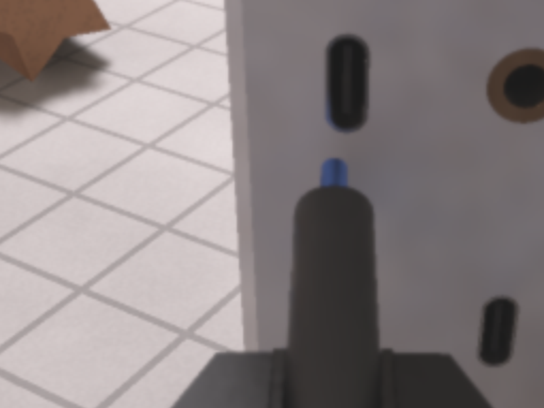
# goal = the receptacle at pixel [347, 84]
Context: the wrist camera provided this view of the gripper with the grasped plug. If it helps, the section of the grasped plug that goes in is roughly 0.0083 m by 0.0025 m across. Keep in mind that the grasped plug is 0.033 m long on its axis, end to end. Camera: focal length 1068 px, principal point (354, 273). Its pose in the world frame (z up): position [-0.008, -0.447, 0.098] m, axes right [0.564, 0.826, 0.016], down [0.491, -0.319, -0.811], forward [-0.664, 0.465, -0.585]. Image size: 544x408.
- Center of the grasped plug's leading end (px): (334, 193)
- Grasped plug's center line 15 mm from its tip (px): (333, 297)
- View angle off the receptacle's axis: 25.8°
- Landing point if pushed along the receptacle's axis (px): (334, 179)
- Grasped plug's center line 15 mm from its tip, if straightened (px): (333, 290)
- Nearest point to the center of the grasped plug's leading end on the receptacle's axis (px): (347, 97)

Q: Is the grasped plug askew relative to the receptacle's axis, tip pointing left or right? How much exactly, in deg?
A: 0.0°

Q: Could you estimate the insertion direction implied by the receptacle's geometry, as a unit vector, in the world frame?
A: [-0.83, 0.55, 0.00]

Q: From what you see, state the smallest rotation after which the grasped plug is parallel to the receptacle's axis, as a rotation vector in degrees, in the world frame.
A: [-2, -3, 0]

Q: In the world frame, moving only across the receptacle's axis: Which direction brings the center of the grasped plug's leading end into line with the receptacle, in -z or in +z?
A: +z

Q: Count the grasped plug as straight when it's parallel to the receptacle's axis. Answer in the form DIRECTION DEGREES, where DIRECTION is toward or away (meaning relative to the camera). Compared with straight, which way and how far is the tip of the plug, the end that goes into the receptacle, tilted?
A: toward 3.1

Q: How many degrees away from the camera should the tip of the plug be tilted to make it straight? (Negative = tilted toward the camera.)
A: 3.1°

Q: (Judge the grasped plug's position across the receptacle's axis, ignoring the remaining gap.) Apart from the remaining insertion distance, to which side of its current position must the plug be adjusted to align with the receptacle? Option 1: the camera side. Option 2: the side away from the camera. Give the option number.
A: 1

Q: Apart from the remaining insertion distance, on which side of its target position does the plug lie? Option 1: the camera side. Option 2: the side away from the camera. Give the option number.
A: 2

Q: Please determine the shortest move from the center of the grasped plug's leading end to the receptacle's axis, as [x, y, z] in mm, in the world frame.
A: [0.6, 0.9, 9.9]
